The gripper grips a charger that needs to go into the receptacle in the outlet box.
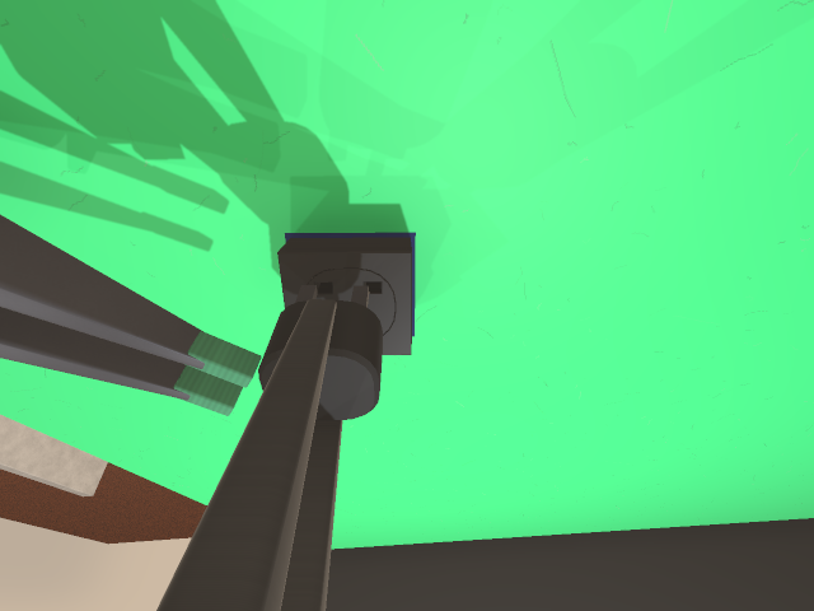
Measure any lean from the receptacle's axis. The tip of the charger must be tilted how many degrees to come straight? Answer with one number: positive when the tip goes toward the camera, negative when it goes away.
-13°

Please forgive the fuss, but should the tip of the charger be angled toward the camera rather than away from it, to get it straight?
No

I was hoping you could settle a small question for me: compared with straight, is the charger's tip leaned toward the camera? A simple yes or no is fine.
Yes

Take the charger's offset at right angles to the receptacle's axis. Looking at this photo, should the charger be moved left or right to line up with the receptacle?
It should be moved right.

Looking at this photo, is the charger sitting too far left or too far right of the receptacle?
It's sitting too far left.

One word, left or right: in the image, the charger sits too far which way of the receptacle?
left

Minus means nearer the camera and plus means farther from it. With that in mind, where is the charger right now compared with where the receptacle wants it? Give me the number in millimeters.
-2.6 mm

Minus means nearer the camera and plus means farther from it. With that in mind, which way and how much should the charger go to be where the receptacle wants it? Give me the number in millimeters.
+2.6 mm

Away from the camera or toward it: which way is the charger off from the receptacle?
toward
